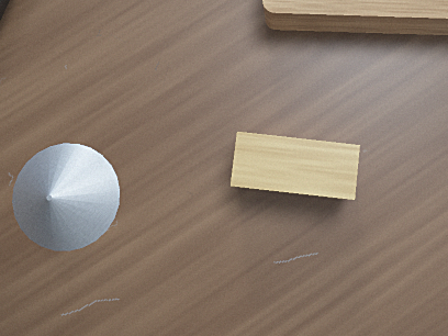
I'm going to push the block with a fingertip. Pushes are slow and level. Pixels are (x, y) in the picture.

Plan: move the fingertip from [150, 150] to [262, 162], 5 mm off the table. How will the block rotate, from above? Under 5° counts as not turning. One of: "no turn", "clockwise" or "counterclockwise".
no turn
